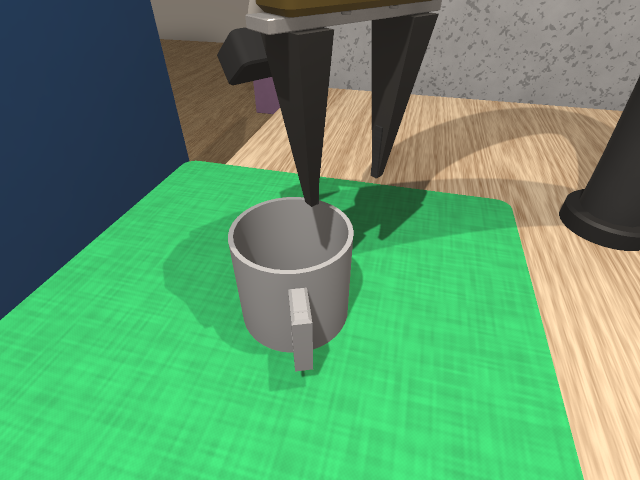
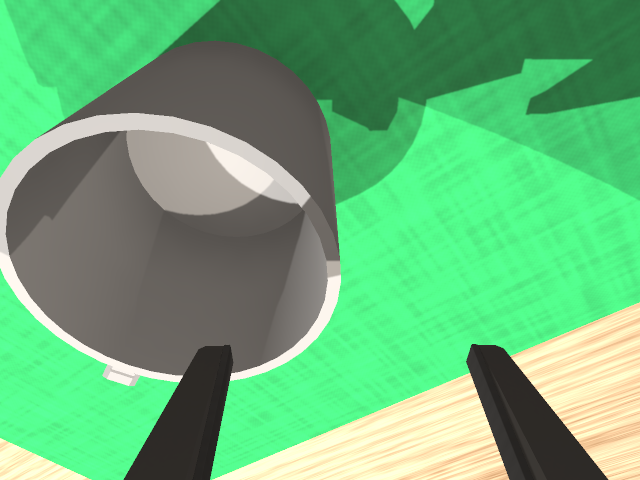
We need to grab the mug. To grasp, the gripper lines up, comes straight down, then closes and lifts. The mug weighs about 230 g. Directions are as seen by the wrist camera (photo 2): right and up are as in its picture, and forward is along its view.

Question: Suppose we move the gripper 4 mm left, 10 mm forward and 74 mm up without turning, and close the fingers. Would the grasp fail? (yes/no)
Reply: yes

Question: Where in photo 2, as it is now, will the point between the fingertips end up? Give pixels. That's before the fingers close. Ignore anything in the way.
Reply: [333, 56]

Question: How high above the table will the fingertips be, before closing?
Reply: 51 mm

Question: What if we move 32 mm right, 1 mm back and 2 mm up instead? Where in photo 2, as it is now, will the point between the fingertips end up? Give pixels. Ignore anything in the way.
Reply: [490, 343]

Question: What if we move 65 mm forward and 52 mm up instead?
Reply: [338, 173]
